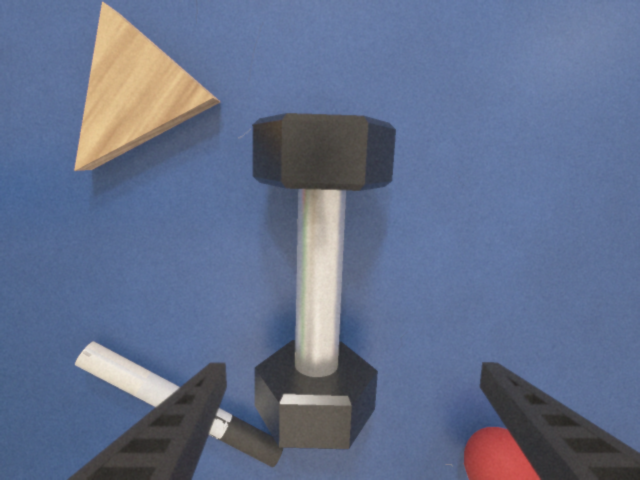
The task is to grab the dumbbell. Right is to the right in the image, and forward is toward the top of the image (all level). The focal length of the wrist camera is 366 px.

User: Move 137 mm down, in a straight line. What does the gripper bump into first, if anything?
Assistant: The table
